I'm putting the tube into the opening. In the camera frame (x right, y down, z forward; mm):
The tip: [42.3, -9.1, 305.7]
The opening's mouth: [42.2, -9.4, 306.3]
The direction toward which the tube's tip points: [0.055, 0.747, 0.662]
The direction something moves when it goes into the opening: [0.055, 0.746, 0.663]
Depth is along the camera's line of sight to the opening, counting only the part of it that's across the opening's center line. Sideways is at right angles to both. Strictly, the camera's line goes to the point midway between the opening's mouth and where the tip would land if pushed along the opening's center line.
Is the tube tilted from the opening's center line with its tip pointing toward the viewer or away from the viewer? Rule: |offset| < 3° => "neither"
neither

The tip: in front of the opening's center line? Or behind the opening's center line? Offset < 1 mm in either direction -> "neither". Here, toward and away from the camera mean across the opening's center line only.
neither

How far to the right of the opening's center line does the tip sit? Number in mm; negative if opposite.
0.3
